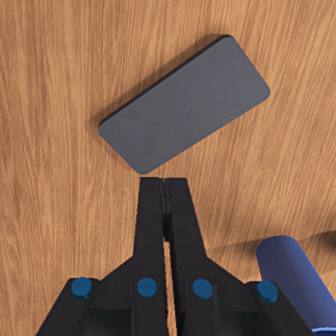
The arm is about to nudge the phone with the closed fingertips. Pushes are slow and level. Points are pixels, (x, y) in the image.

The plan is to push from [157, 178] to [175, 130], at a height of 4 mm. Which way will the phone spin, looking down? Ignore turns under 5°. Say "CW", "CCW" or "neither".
CW
